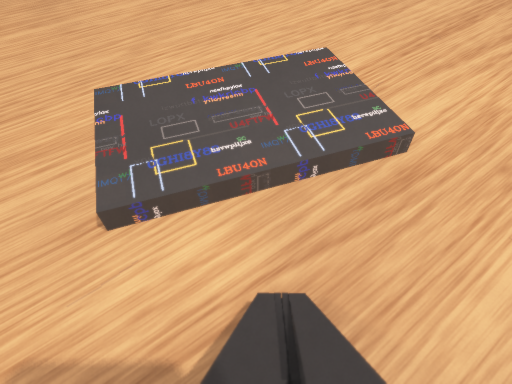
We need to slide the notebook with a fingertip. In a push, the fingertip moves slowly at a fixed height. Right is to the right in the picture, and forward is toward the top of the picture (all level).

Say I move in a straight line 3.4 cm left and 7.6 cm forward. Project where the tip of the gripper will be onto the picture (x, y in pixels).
(198, 146)

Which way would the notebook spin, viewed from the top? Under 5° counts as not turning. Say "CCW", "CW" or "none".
CW

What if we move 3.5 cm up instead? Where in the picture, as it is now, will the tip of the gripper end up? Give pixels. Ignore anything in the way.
(286, 246)

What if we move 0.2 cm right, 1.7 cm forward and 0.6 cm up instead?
(285, 250)

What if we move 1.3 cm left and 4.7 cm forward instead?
(244, 193)

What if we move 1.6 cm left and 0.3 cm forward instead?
(230, 298)
